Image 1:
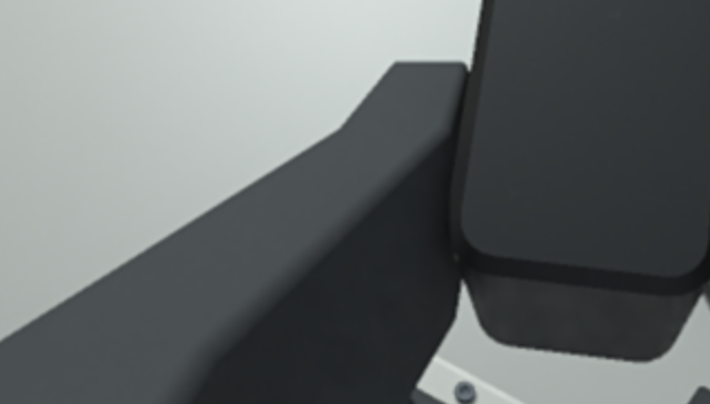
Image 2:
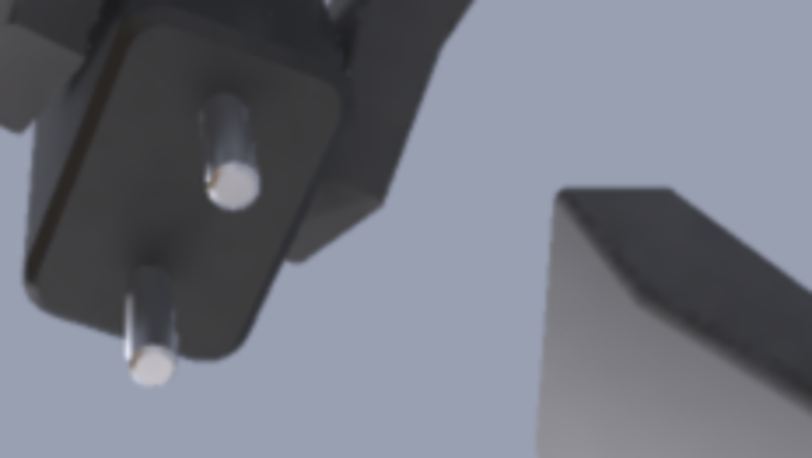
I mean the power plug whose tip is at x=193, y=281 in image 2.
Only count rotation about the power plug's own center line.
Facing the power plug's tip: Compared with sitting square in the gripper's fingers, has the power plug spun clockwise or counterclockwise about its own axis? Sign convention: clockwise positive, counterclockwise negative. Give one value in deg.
-7

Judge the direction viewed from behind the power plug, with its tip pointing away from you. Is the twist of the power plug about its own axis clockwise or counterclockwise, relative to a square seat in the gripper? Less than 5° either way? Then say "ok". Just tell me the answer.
clockwise

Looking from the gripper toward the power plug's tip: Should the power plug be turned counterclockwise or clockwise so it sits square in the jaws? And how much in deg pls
7° counterclockwise
